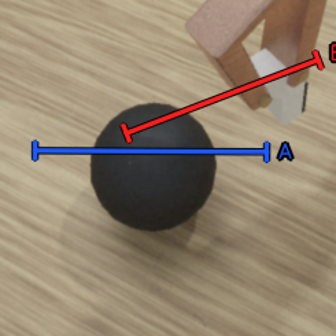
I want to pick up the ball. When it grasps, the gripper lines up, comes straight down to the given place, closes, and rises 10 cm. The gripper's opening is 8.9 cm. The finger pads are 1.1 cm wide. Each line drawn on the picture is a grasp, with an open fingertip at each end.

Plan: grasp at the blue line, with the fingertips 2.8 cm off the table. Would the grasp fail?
No.
